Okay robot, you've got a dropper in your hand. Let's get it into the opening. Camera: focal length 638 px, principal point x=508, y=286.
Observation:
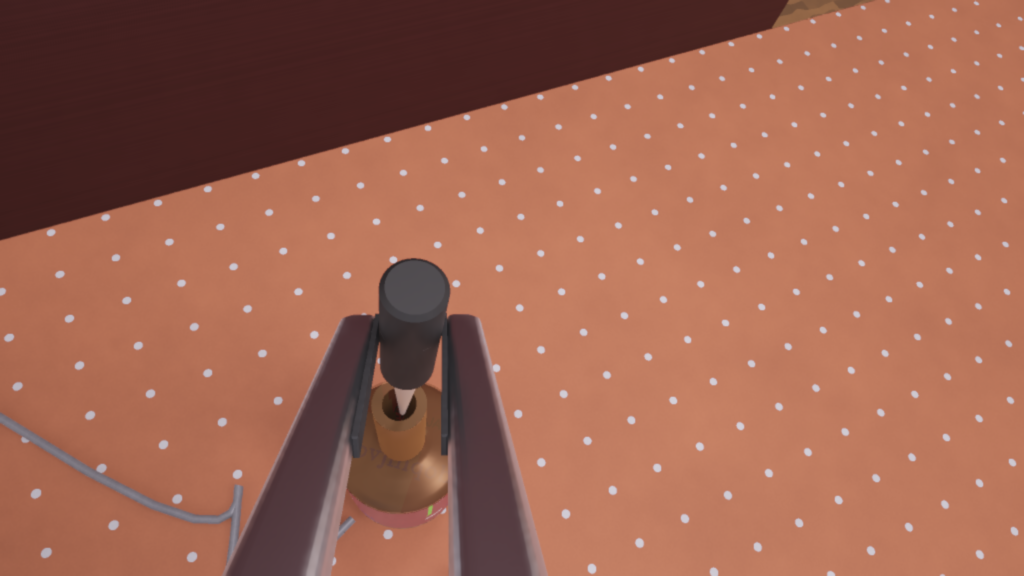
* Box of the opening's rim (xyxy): [381, 387, 416, 420]
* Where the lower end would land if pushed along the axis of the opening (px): x=402, y=413

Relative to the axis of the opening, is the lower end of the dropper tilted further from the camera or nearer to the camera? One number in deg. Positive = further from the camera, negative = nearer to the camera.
1

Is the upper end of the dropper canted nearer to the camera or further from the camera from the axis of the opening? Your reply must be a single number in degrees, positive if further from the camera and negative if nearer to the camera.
-1

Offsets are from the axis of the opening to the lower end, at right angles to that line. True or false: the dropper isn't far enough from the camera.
True

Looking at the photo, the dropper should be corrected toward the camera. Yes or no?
No
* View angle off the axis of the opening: 16°
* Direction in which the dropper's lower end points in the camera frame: [-0.17, 0.43, 0.89]
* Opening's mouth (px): x=399, y=404
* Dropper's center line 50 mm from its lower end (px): x=408, y=352
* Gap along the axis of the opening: 1.7 mm

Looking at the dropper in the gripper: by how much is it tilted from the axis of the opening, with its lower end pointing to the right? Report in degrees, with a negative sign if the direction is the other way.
-2

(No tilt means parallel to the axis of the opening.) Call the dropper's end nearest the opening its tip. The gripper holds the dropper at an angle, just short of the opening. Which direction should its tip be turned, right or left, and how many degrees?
Right, 2 degrees
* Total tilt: 3°
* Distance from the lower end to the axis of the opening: 3.0 mm
